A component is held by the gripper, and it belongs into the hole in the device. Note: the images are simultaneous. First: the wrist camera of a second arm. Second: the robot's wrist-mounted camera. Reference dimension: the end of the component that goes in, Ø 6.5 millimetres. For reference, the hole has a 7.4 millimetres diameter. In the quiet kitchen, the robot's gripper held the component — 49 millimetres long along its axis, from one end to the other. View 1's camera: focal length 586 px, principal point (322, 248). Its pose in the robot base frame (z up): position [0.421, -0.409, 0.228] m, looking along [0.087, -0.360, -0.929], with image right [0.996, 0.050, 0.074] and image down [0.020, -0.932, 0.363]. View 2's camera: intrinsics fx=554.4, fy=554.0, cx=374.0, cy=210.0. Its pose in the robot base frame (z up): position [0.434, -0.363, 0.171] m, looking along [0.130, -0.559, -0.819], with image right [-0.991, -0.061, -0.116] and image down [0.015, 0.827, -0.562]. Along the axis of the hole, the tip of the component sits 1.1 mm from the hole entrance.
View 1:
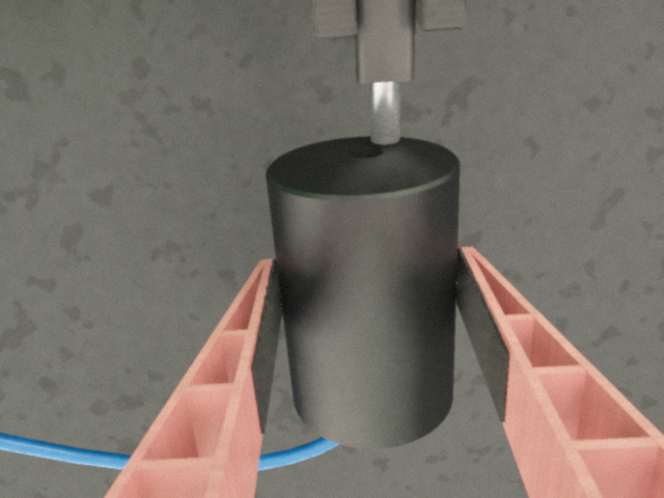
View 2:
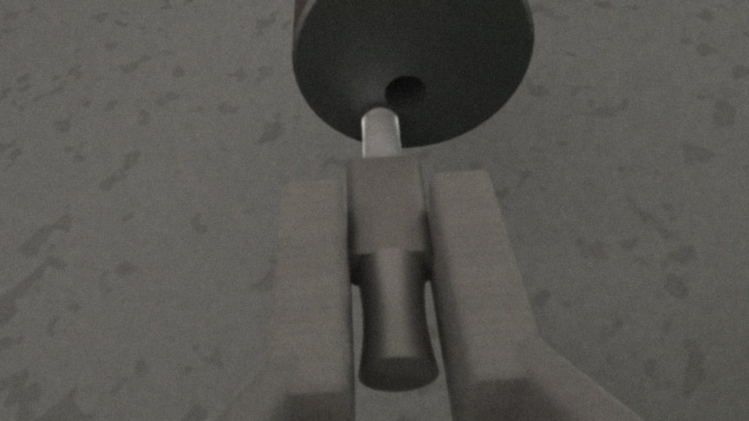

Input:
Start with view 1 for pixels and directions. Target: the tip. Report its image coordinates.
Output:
(385, 140)
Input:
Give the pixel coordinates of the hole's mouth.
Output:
(365, 152)
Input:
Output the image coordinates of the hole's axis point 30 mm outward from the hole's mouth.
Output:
(359, 4)
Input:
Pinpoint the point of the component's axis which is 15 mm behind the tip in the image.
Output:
(384, 71)
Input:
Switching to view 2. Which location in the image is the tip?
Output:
(379, 121)
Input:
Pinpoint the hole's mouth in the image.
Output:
(405, 92)
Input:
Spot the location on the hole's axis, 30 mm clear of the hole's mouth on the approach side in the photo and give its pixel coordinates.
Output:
(425, 228)
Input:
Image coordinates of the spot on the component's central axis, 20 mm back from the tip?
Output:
(385, 203)
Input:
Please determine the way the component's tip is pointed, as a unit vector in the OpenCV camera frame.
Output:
[-0.04, -0.75, 0.66]
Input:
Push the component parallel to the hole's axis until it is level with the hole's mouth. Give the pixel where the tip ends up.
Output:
(379, 117)
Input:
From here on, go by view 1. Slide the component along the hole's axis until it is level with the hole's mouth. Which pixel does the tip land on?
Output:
(385, 144)
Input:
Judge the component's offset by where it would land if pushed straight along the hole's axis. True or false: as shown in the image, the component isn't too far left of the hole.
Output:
True
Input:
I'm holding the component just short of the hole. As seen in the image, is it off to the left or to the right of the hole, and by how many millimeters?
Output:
To the right, 4.4 mm
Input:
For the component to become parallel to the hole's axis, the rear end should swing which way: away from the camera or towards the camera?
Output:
Away
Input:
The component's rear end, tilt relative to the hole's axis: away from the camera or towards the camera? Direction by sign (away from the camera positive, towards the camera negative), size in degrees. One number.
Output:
-2
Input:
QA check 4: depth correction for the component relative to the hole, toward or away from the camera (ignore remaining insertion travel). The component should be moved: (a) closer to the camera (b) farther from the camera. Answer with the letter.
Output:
a
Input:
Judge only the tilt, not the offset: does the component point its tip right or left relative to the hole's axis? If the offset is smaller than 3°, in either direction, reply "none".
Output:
none
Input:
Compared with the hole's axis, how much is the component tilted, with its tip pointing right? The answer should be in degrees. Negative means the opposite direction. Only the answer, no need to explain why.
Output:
-1
